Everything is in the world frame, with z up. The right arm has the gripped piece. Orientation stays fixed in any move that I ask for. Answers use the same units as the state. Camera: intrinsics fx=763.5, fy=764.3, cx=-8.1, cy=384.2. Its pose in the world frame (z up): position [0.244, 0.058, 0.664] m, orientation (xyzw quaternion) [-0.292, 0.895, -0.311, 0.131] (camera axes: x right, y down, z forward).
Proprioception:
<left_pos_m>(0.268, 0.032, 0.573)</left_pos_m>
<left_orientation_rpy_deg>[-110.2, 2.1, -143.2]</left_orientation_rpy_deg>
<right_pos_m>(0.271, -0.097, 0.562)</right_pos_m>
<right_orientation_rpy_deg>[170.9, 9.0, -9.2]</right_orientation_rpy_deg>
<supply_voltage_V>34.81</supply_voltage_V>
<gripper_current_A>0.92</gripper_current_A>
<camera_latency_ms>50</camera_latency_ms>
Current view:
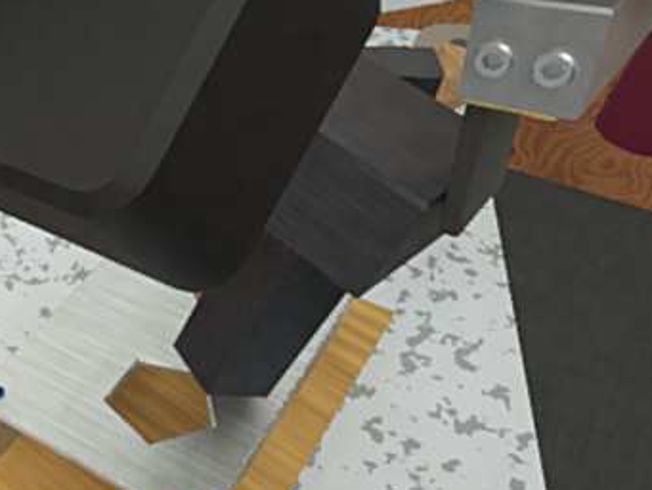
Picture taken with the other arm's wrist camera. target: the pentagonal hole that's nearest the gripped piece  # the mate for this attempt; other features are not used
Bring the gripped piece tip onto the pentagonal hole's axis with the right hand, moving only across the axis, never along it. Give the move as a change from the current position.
(0.010, 0.016, 0.000)
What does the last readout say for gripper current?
0.92 A
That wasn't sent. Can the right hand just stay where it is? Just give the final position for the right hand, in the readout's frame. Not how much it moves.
(0.271, -0.097, 0.562)
